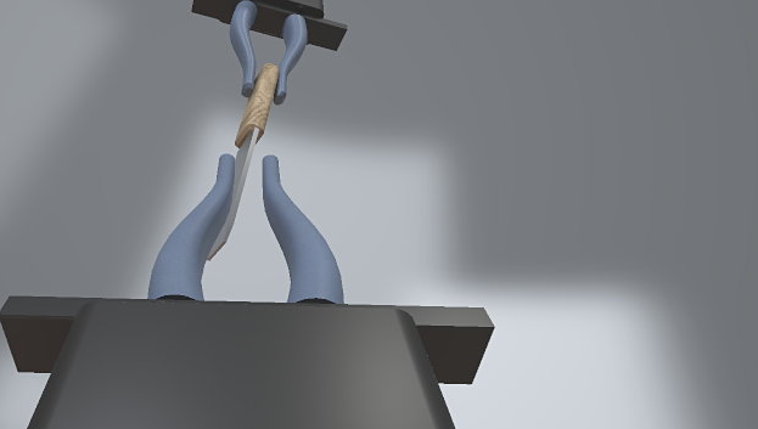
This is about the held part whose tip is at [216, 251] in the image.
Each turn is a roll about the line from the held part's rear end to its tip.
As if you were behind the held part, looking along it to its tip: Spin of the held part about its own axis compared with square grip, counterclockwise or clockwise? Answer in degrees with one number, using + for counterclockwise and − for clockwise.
11

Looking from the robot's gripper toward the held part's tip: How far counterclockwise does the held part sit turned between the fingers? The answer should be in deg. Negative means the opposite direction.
11

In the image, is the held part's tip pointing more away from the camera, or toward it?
Toward
